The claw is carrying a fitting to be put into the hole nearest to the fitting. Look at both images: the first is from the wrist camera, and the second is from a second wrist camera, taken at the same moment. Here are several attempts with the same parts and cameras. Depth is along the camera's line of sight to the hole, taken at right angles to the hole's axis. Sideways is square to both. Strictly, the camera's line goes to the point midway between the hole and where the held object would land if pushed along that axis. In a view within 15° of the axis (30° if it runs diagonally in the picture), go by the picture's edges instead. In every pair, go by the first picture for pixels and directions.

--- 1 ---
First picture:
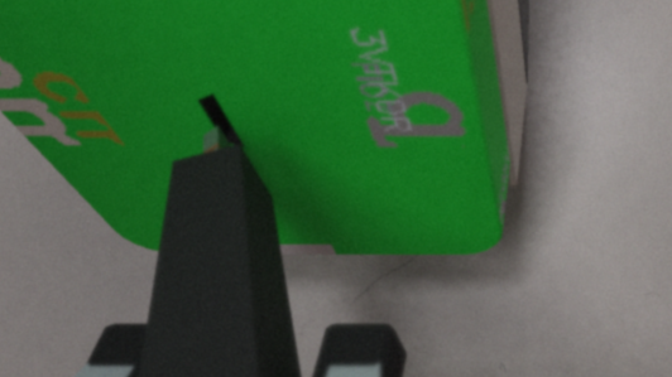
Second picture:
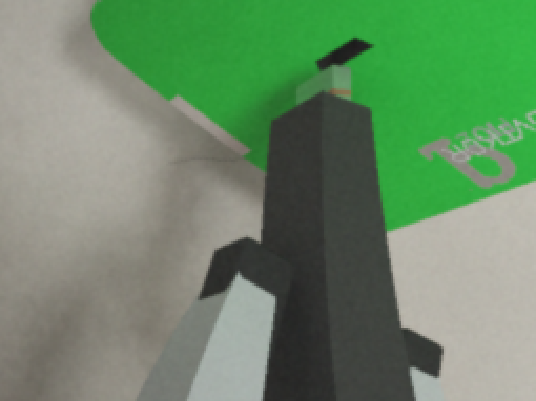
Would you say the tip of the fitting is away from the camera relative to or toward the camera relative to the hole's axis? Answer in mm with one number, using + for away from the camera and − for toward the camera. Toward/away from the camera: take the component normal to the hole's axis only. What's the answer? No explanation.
2.9

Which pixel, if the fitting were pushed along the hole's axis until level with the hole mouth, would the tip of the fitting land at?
(230, 137)

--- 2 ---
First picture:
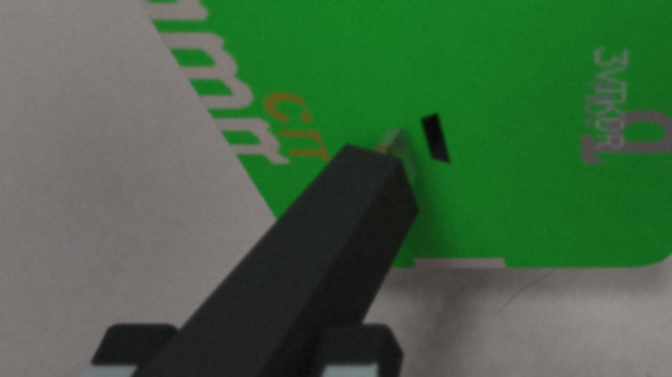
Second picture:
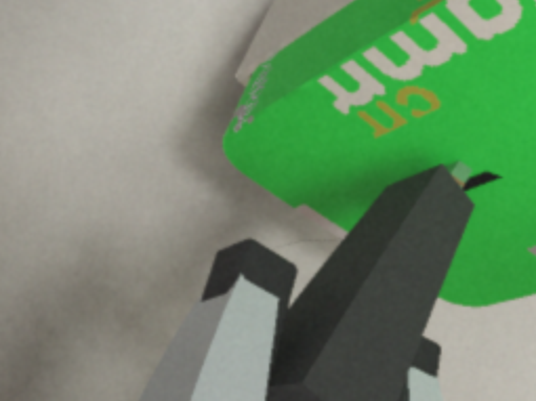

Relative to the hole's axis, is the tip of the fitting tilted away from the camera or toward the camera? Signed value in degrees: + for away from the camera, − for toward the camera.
-6

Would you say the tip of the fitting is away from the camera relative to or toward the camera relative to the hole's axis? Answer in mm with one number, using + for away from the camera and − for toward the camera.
2.9

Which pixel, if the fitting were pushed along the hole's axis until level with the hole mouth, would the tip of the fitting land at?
(404, 146)

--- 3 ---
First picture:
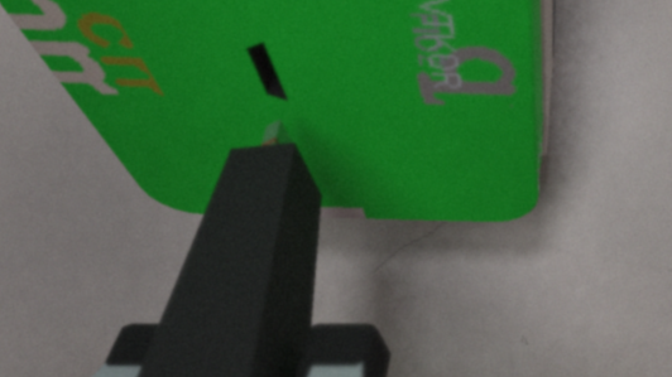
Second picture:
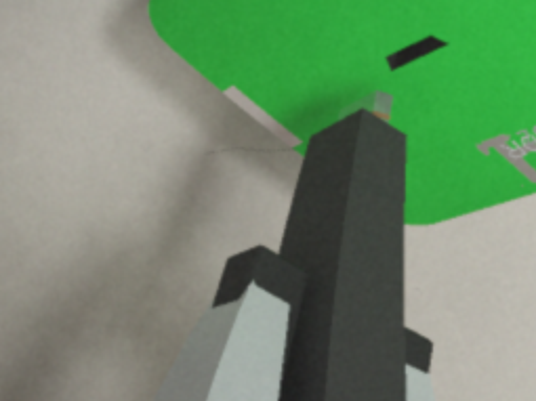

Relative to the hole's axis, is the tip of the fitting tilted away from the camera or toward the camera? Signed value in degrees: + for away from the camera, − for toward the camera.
4

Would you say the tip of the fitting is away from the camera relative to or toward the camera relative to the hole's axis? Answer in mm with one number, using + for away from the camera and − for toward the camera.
7.9

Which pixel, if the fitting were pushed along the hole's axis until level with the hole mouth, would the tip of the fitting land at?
(294, 119)
